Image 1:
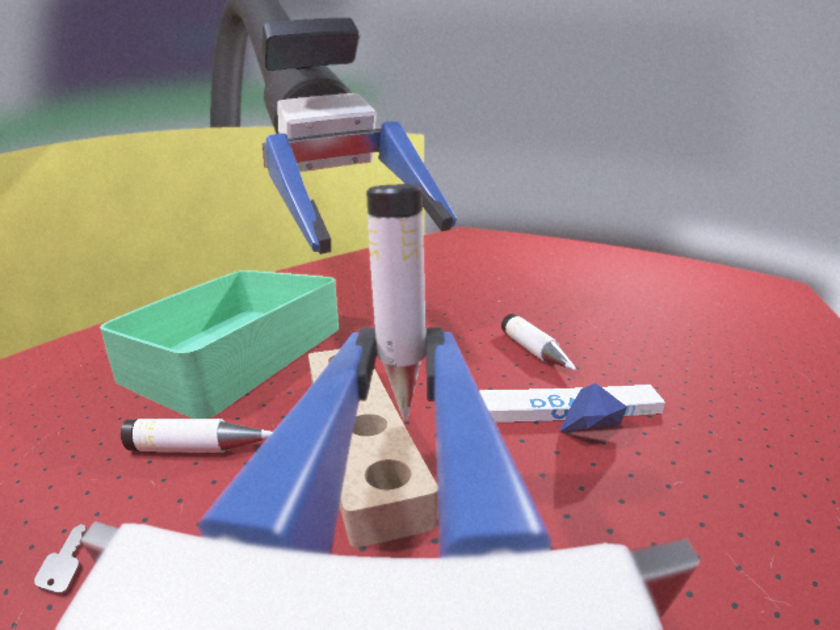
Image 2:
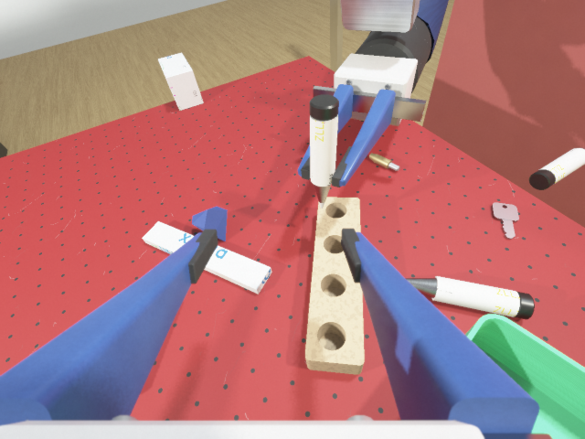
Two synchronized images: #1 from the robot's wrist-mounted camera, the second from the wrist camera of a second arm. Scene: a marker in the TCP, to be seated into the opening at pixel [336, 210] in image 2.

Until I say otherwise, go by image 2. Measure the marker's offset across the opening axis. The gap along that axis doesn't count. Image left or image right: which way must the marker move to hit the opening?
Image right
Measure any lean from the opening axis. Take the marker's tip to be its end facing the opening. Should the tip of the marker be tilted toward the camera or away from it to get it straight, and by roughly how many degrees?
Away from the camera, 3°
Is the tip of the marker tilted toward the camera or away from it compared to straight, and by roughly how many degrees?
Toward the camera, 3°
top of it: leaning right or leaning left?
right
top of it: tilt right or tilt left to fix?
left
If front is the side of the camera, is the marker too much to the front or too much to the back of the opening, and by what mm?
Too much to the front, 11 mm.
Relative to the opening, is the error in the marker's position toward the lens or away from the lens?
Toward the lens
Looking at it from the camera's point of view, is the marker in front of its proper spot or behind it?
front
